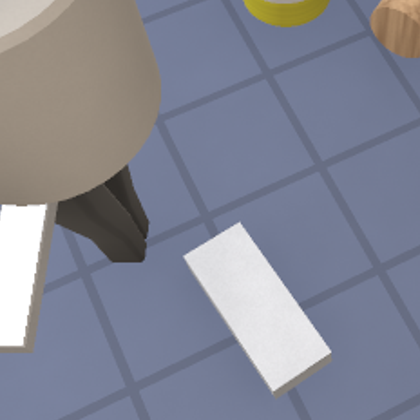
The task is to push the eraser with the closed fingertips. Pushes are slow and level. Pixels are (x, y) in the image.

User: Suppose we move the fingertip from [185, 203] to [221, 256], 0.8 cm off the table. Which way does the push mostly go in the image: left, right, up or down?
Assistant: down

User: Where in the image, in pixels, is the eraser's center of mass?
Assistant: [257, 308]

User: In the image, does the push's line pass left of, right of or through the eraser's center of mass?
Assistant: Through it

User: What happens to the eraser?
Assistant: It slides along with almost no turn.
